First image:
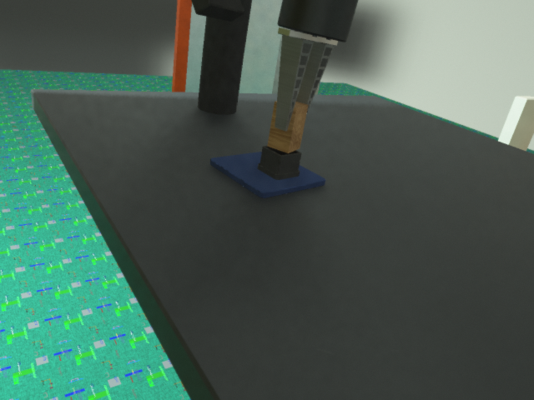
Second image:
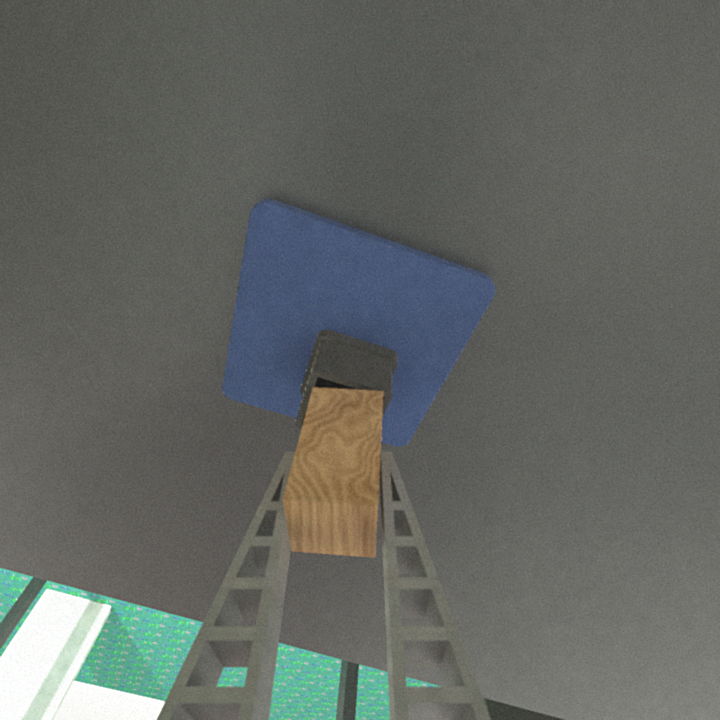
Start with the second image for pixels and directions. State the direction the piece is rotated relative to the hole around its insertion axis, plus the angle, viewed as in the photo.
counterclockwise, 17.9°
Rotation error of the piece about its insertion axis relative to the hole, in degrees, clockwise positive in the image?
-17.9
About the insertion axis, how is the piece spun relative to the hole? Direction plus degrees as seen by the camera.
CCW 17.9°
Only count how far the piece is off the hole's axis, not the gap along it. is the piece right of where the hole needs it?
yes
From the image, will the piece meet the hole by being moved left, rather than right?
Yes
